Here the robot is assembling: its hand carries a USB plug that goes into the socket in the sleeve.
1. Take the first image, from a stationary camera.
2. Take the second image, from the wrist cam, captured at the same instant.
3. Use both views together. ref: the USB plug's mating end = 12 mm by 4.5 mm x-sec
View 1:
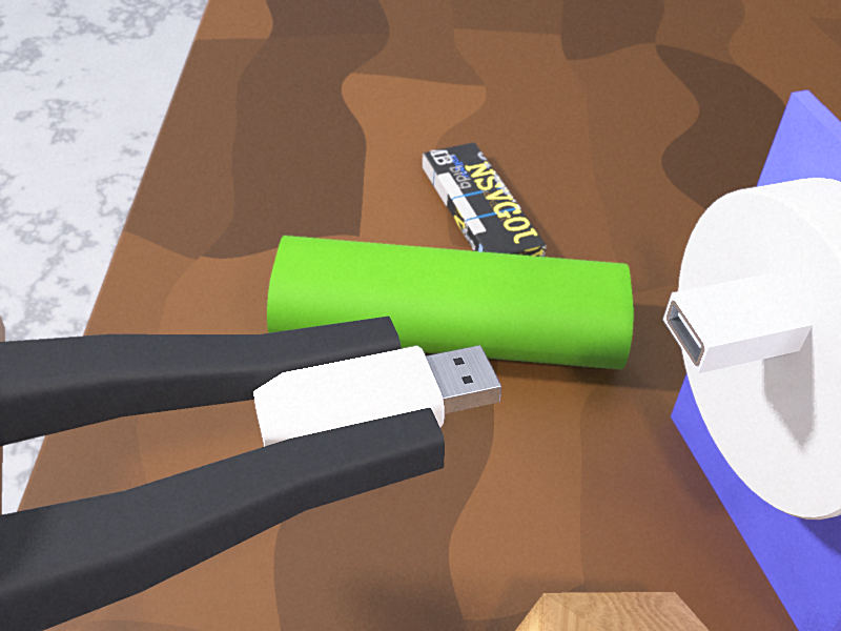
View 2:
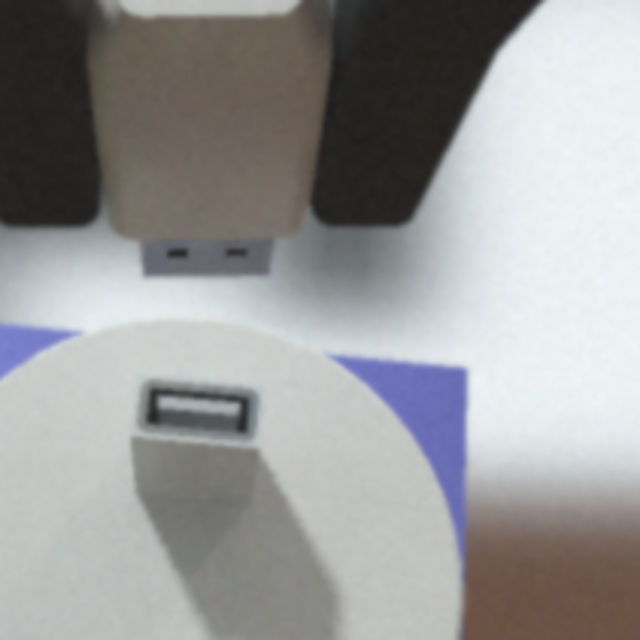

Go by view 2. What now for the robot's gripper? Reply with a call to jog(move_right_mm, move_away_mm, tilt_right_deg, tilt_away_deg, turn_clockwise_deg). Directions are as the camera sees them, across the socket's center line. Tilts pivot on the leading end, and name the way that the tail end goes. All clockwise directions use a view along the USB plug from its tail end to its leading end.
jog(-0.2, -0.7, 1, 0, 6)
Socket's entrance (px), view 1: [685, 332]
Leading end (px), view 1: [490, 373]
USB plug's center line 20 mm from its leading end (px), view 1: [390, 393]
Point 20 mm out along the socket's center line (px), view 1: [595, 352]
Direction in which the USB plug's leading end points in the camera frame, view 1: [0.96, -0.18, 0.21]
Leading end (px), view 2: [206, 256]
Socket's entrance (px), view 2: [198, 410]
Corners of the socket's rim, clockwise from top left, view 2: [149, 386], [251, 396], [247, 434], [144, 424]
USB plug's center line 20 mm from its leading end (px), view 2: [207, 155]
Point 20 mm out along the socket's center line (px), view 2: [200, 349]
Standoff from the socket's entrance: 42 mm
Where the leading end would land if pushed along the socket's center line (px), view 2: [200, 405]
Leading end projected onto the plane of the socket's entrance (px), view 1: [686, 331]
